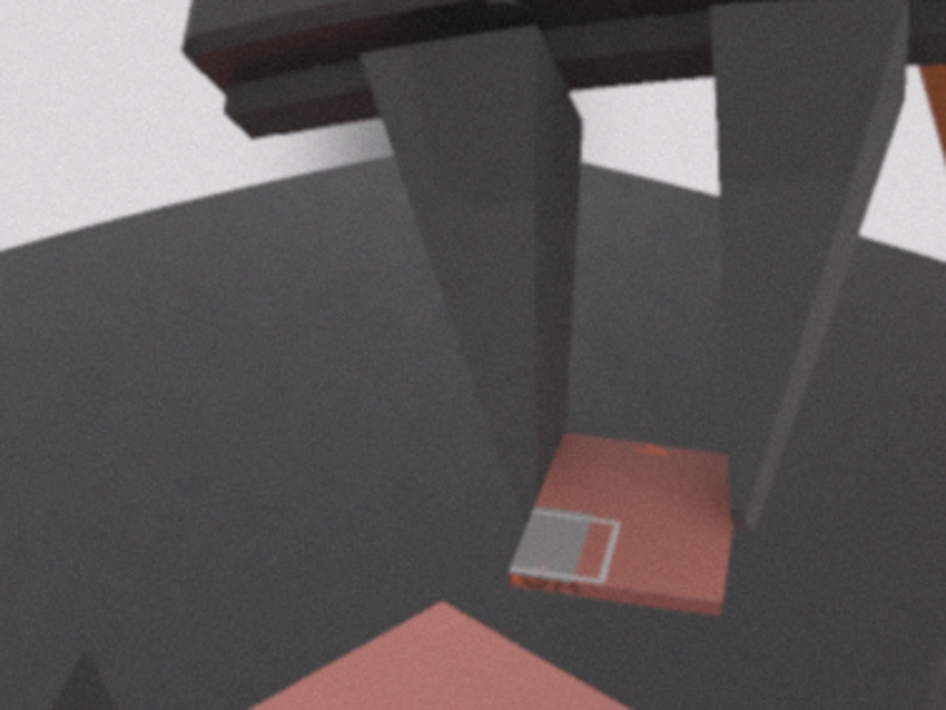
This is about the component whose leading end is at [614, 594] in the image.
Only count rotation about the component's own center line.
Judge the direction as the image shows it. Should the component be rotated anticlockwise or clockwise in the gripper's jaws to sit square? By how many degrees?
anticlockwise, 12°
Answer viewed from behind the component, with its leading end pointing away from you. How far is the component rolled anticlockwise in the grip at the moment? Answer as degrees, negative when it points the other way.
12
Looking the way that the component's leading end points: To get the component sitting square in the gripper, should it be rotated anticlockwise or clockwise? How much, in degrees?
clockwise, 12°
